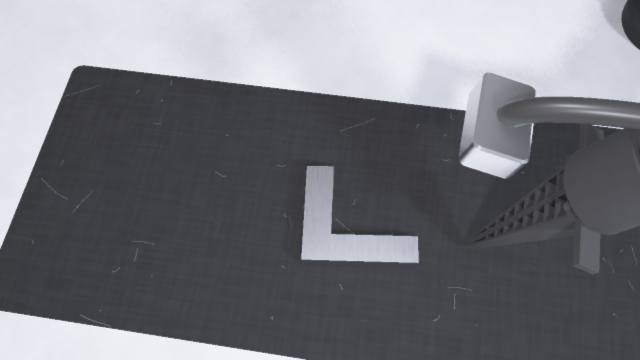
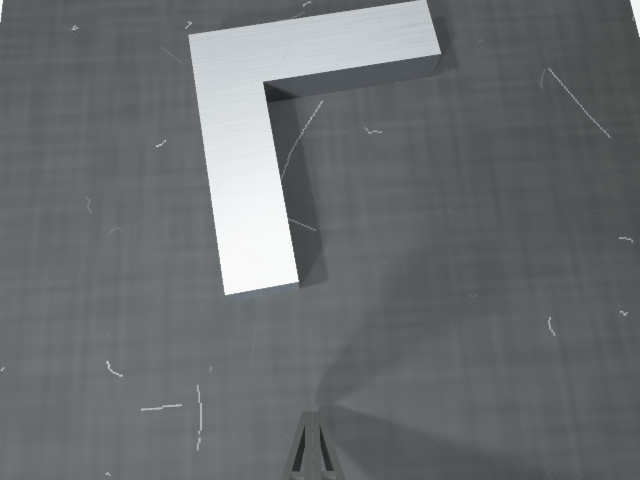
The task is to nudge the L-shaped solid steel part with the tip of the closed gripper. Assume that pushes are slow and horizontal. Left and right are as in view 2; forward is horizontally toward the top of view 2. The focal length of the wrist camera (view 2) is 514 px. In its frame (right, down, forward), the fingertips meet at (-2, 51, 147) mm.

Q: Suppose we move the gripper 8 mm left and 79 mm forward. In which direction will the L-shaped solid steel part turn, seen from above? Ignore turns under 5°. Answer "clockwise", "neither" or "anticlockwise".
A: neither
